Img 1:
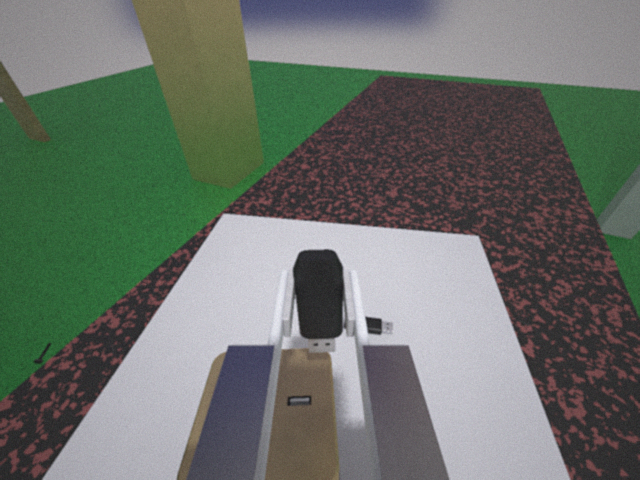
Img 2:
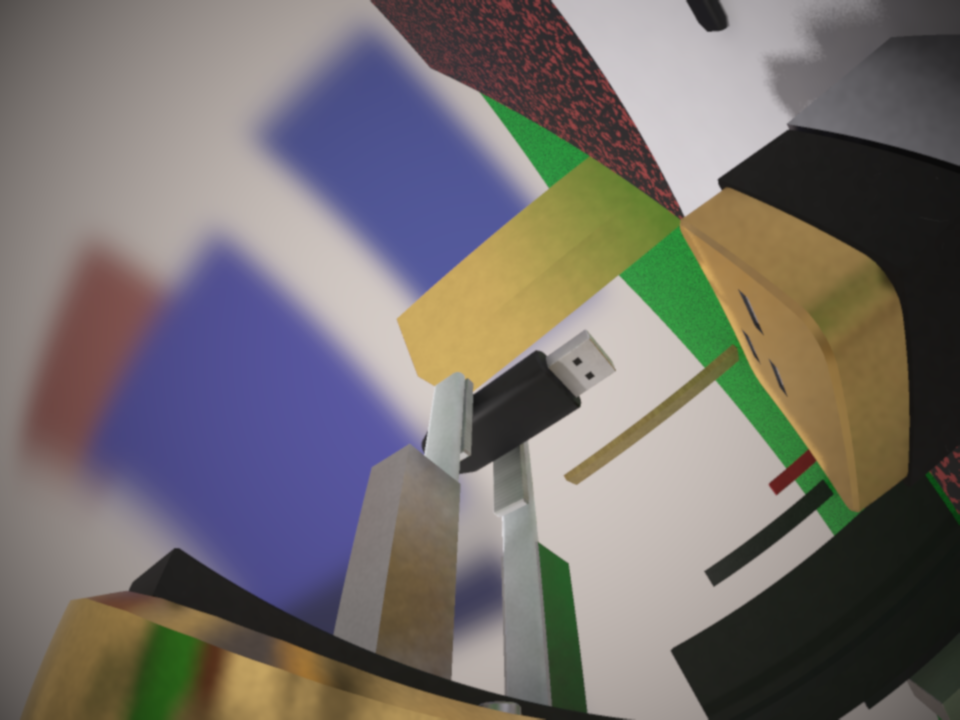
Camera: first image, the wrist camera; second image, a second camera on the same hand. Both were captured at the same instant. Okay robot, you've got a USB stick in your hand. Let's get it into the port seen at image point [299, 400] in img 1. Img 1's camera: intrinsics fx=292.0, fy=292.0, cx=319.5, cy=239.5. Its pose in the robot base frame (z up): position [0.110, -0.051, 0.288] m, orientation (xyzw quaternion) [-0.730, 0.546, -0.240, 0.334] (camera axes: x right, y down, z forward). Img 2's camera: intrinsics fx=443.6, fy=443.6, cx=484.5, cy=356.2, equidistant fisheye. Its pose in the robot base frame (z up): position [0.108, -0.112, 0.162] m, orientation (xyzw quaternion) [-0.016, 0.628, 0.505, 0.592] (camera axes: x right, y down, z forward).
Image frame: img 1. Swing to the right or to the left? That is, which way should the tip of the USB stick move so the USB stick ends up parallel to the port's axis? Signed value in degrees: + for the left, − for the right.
1

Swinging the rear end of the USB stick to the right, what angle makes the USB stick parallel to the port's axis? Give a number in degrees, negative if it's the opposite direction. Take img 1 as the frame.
1

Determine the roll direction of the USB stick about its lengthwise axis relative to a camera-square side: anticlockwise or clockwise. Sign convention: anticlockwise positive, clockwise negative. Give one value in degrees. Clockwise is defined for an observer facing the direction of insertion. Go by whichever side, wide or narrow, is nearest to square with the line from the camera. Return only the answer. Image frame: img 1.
-2

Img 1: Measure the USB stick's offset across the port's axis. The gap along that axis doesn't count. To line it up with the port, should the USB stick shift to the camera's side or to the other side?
the camera's side

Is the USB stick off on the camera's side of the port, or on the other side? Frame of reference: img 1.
the other side
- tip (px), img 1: (322, 348)
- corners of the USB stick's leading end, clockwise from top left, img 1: (309, 344), (335, 343), (335, 352), (308, 352)
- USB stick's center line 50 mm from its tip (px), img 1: (317, 260)
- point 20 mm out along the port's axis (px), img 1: (297, 377)
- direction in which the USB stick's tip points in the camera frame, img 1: [0.04, 0.84, 0.54]
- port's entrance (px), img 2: (751, 312)
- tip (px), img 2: (601, 349)
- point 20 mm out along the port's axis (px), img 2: (683, 359)
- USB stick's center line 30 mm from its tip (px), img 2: (503, 416)
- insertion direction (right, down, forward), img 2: [0.77, -0.54, -0.35]
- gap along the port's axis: 35.1 mm
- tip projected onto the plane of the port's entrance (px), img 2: (724, 265)
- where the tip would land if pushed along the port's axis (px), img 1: (323, 391)

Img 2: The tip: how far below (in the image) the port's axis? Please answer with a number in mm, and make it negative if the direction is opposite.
-12.5
